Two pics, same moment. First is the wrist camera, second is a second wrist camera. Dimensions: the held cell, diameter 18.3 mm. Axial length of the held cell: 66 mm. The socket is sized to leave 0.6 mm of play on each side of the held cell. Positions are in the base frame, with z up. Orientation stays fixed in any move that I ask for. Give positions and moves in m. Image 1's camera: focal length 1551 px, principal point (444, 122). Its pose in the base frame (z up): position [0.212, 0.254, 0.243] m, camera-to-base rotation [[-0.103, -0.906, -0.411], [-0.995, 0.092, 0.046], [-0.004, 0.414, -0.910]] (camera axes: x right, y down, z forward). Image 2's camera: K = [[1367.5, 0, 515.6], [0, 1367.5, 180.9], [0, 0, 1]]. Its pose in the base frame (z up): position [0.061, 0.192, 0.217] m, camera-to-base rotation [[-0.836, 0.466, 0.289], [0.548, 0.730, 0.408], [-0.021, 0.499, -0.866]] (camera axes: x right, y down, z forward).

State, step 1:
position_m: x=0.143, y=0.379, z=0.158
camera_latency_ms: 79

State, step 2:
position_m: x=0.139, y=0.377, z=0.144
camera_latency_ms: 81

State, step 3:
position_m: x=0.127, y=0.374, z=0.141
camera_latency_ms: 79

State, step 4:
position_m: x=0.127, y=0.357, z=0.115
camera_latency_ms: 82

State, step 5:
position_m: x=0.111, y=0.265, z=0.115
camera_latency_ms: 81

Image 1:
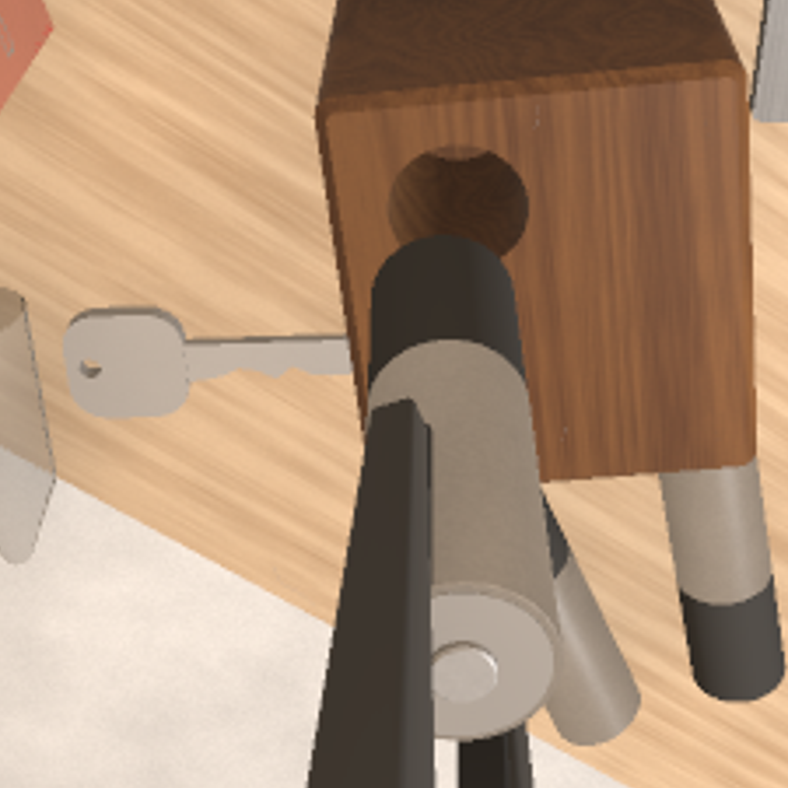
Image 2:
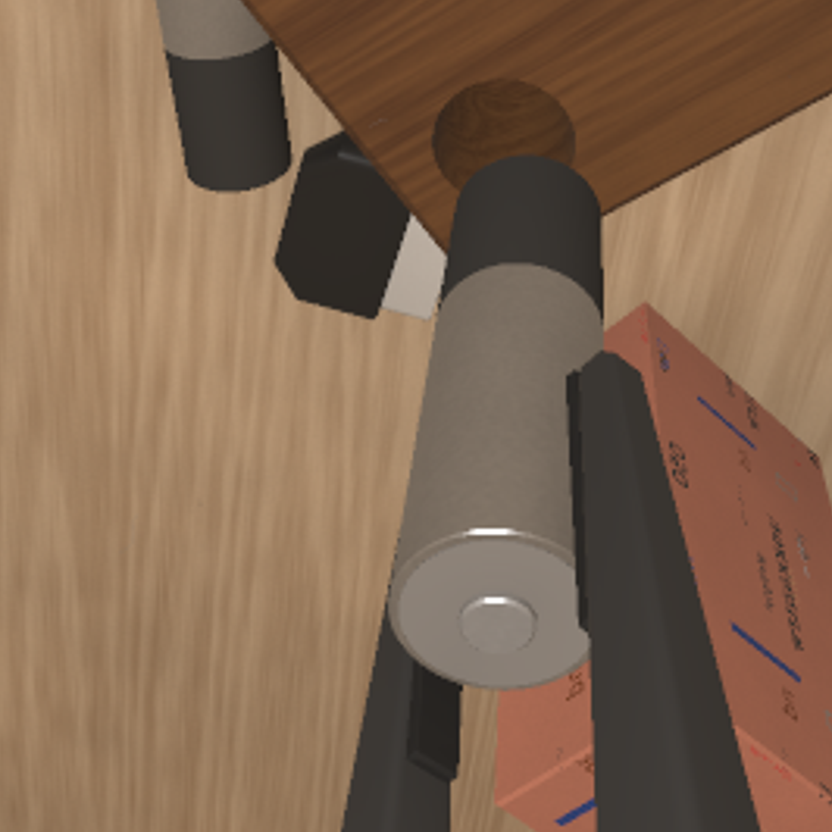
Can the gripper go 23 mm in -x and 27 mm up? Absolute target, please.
x=0.088, y=0.265, z=0.142
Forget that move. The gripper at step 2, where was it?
x=0.139, y=0.377, z=0.144
